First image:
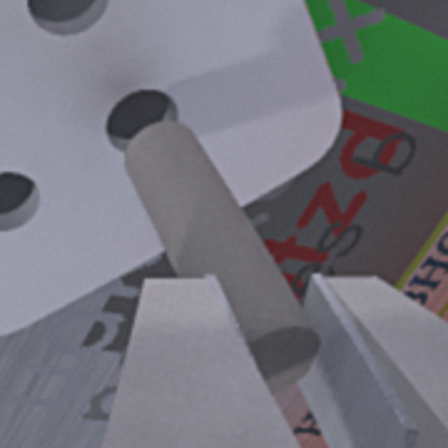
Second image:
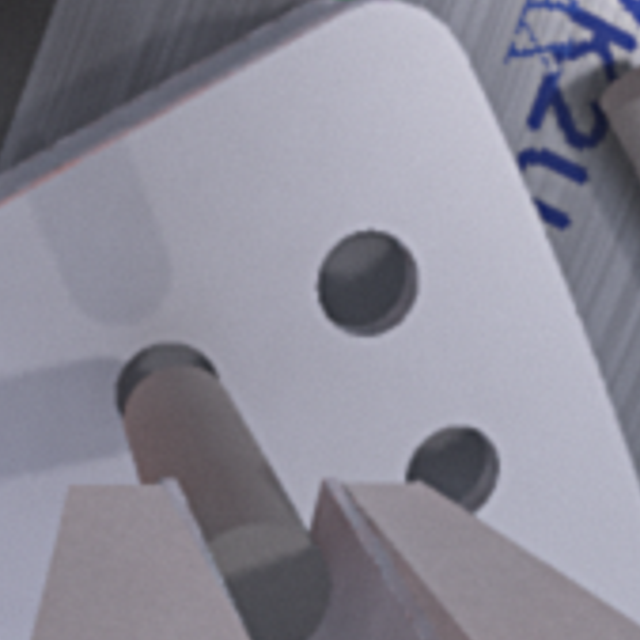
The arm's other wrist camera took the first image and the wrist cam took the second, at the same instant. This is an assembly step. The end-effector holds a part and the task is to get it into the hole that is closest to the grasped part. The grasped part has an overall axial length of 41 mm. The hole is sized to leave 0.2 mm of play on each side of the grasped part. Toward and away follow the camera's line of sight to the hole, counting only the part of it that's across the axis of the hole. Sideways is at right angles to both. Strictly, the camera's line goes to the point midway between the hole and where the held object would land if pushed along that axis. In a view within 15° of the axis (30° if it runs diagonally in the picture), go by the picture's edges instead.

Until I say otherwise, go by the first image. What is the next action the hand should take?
It's lined up and straight, so slide it straight in.
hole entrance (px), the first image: (142, 122)
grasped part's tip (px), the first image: (161, 154)
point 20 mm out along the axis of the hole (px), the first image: (187, 200)
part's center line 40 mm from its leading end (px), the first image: (270, 354)
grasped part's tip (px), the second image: (178, 419)
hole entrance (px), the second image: (168, 394)
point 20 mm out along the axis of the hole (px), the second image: (195, 457)
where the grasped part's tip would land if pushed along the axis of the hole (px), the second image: (167, 393)
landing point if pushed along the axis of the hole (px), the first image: (142, 123)
